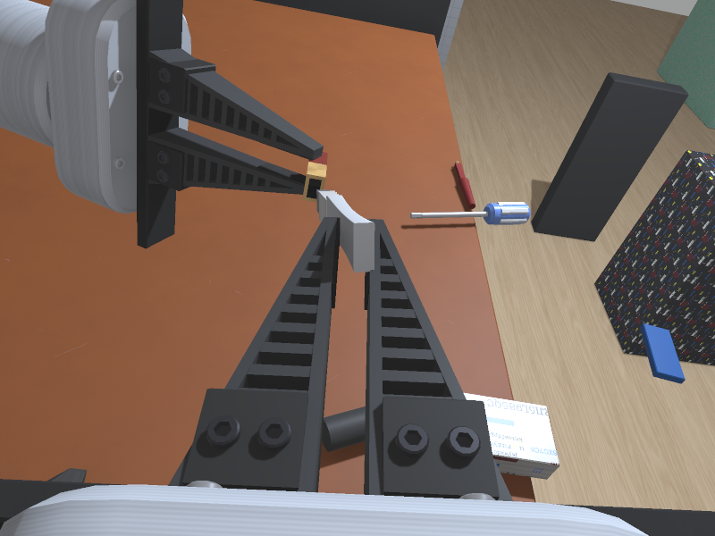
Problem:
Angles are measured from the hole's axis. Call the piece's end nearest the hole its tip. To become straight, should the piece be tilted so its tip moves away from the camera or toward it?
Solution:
It should be tilted so its tip moves toward the camera.
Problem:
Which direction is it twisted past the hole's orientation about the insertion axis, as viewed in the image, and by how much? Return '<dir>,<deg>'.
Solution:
counterclockwise,10
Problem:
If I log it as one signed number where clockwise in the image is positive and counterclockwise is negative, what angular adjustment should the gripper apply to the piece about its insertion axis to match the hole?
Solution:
10°
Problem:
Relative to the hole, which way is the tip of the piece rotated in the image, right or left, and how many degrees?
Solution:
Left, 8 degrees
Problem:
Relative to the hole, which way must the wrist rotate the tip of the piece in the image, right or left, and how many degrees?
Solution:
Right, 8 degrees
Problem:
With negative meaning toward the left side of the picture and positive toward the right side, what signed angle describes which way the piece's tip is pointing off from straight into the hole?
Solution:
-8°
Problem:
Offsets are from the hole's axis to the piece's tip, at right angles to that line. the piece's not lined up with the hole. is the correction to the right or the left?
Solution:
to the left
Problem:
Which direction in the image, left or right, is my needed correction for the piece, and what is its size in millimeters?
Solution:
Left, 3.4 mm
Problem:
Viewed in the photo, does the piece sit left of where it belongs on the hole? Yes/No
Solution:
No
